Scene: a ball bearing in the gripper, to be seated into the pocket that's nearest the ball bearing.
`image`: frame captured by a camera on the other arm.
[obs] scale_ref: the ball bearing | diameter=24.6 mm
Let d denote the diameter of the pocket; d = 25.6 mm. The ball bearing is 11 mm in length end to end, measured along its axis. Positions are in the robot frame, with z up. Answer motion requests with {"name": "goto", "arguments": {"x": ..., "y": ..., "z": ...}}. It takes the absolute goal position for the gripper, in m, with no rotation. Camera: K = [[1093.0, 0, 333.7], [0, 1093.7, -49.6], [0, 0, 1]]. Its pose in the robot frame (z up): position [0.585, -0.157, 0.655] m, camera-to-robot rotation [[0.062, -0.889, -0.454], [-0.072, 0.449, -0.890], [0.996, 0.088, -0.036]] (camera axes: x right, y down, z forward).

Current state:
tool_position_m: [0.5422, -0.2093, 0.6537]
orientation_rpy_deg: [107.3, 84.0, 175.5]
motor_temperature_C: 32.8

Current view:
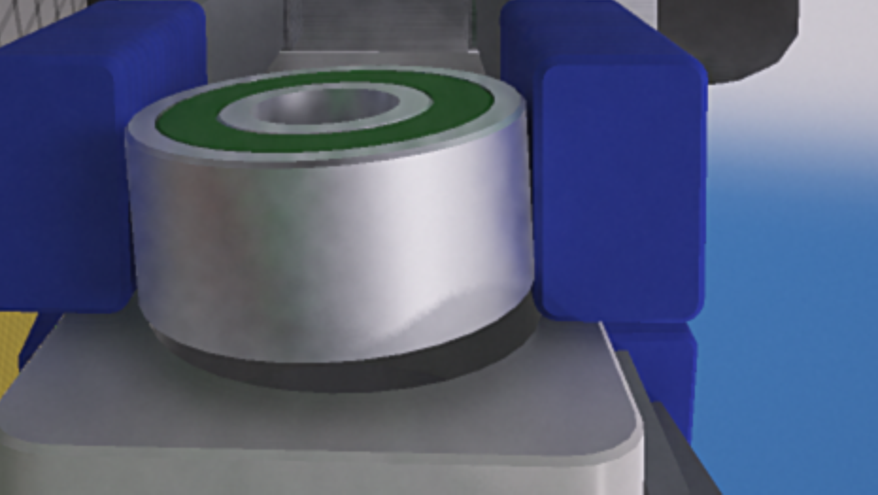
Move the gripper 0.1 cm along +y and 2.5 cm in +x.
{"name": "goto", "arguments": {"x": 0.5672, "y": -0.2083, "z": 0.6537}}
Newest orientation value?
[107.3, 84.0, 175.5]
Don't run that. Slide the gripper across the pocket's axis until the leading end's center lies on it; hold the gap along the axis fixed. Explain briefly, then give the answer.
Now at [0.5422, -0.2093, 0.6537]
Move by [-0.0013, -0.0033, 0.0003]
x: 0.5422 - 0.0013 = 0.5409
y: -0.2093 - 0.0033 = -0.2126
z: 0.6537 + 0.0003 = 0.6540
=> {"name": "goto", "arguments": {"x": 0.5409, "y": -0.2126, "z": 0.6540}}
